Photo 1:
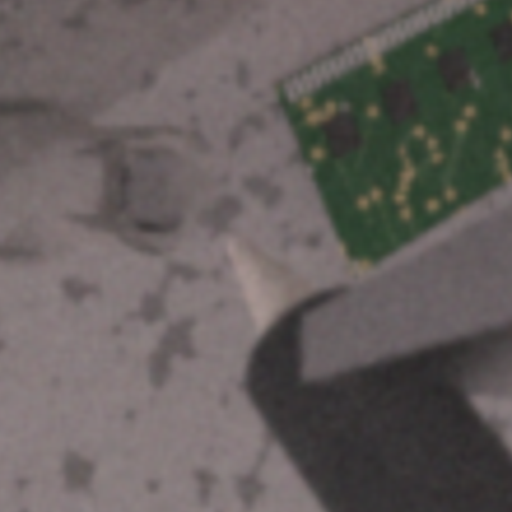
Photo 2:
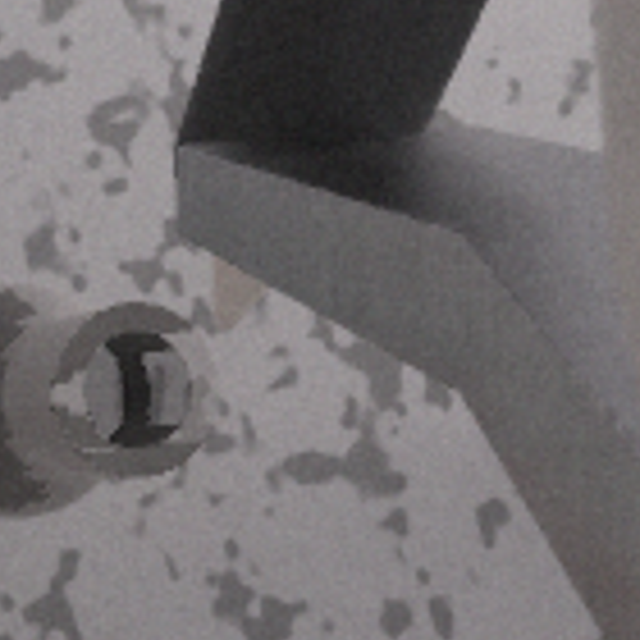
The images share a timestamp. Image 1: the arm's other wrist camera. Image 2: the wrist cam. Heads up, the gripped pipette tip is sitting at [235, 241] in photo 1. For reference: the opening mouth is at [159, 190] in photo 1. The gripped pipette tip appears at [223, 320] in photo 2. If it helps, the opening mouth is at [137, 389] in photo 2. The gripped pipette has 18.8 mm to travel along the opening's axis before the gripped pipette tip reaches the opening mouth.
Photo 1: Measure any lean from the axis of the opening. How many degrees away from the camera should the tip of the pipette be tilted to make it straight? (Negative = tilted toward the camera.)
2°

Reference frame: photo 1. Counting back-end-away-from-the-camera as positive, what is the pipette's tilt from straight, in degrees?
2 degrees
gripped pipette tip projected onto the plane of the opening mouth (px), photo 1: [145, 229]
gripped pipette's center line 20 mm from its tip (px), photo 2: [288, 155]
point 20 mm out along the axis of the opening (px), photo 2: [221, 382]
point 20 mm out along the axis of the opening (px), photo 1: [258, 198]
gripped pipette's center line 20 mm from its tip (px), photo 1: [333, 370]

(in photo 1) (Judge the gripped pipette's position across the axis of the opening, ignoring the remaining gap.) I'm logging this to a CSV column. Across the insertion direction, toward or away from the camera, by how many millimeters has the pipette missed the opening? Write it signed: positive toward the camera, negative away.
1.1

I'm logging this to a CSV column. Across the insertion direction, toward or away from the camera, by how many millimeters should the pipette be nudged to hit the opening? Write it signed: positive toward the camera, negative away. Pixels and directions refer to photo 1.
-1.1

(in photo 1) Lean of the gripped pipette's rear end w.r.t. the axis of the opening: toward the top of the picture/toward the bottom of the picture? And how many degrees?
down, 28 deg
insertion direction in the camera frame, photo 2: [-0.30, 0.27, 0.91]
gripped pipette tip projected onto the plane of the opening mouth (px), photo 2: [145, 334]
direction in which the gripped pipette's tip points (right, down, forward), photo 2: [-0.18, 0.69, 0.70]

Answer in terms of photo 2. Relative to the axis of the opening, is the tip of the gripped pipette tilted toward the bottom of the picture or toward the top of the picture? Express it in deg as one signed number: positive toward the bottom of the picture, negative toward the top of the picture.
+28
